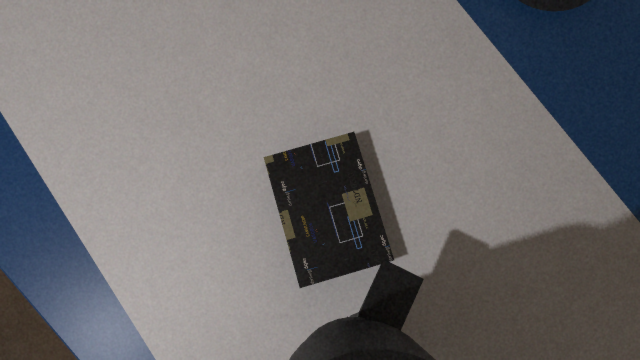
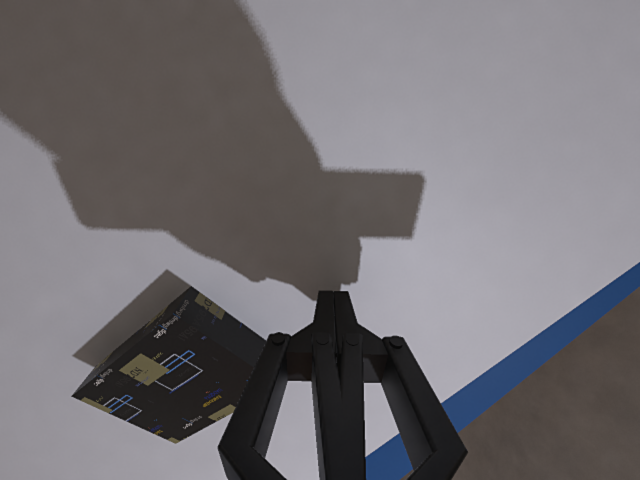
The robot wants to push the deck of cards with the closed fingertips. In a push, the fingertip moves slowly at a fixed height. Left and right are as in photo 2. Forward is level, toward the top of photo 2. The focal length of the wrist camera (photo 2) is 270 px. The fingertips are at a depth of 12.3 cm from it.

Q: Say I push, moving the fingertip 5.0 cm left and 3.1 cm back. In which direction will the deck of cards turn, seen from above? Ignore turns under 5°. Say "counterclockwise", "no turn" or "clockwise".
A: no turn

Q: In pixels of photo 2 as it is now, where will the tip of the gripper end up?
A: (233, 349)

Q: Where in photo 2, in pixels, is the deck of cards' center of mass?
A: (182, 374)

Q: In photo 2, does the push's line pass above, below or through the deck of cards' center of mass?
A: Through it

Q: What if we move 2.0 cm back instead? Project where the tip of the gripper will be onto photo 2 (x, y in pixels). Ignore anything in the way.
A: (331, 334)
